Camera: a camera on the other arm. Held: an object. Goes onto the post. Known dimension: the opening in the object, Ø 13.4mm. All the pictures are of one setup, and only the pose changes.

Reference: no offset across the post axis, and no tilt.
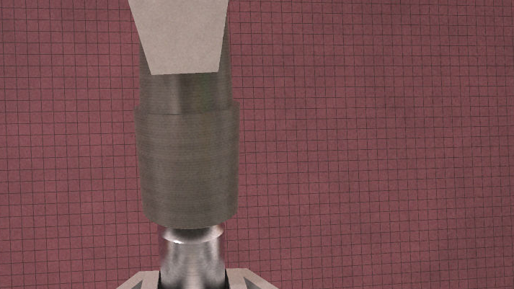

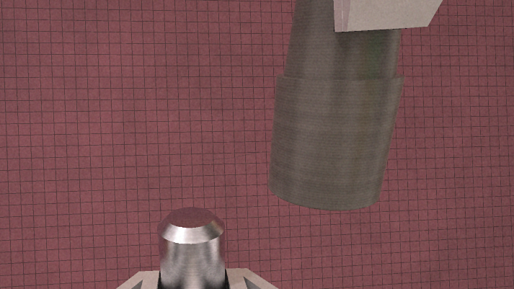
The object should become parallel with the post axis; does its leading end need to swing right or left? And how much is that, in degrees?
1 degree right
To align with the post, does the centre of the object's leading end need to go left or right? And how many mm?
23 mm left
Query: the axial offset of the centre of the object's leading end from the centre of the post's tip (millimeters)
6

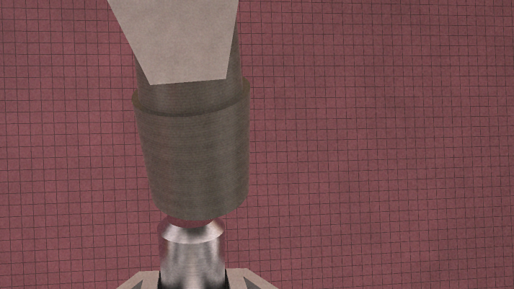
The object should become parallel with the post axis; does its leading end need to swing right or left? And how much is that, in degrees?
3 degrees left
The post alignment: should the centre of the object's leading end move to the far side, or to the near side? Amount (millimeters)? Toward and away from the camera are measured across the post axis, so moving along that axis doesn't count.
0 mm
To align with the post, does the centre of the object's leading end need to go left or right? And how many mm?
2 mm left
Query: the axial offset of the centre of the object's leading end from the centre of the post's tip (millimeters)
6

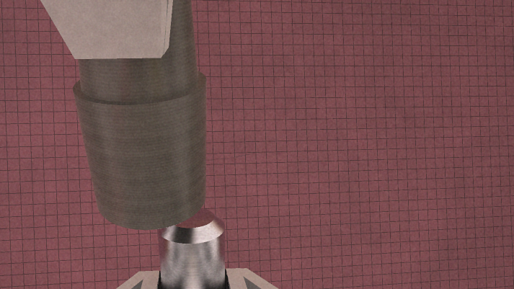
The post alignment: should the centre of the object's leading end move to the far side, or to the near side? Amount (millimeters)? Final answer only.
7 mm to the far side
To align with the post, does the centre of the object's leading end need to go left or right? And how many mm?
6 mm right
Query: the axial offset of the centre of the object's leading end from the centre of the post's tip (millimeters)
7

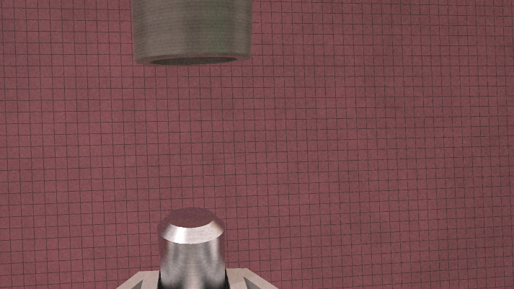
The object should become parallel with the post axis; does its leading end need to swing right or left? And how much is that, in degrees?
1 degree right
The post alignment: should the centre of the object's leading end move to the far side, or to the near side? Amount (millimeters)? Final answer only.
2 mm to the far side
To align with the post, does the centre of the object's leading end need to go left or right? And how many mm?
1 mm left
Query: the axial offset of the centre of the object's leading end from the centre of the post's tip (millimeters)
27

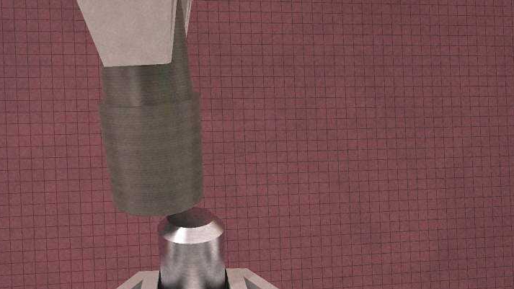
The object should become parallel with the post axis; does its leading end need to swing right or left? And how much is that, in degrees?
1 degree left
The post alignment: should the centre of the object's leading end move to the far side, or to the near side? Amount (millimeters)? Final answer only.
3 mm to the near side
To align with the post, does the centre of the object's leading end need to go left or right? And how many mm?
6 mm right
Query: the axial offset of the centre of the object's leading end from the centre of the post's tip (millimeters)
3
